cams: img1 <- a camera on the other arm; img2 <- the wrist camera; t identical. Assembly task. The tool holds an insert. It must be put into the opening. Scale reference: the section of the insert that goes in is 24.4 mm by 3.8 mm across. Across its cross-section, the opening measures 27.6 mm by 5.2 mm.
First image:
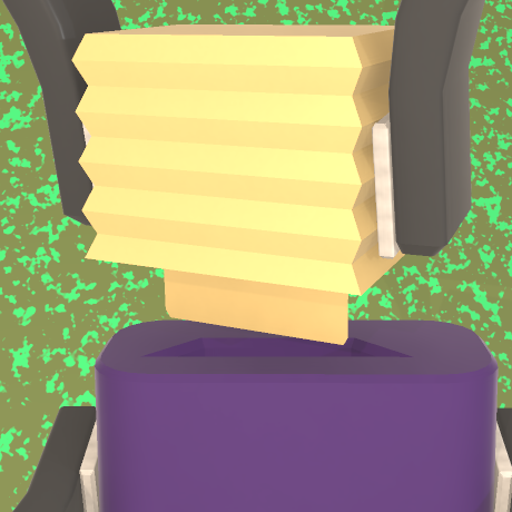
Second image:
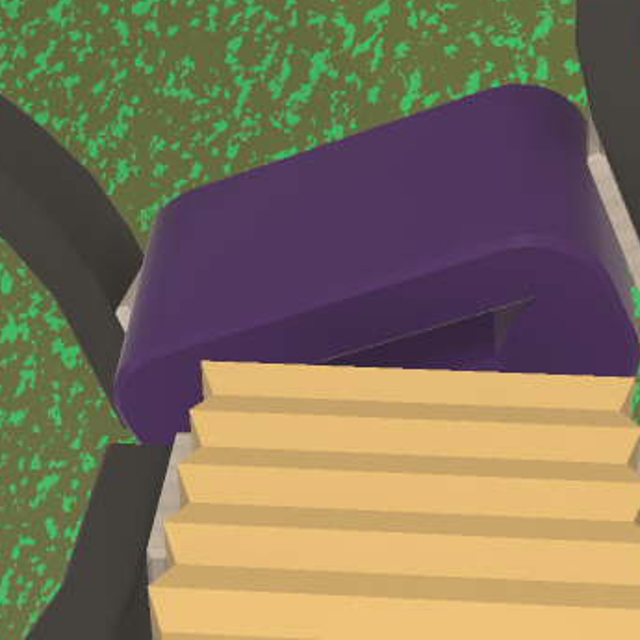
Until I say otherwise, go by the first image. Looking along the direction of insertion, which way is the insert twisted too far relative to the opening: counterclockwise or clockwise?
clockwise
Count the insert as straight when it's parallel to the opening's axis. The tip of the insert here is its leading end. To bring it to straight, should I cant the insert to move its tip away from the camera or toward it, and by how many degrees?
Tip toward the camera, 4°
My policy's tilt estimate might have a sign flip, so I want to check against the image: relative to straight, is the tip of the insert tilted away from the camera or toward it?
The tip is tilted away from the camera.
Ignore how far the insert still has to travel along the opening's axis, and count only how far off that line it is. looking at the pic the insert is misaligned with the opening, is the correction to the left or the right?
to the right
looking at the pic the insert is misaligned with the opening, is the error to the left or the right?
to the left
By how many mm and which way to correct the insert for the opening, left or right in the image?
2.1 mm right
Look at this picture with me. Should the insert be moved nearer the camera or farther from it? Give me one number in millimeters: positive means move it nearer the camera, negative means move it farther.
+1.5 mm
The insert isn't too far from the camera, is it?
Yes, it is.
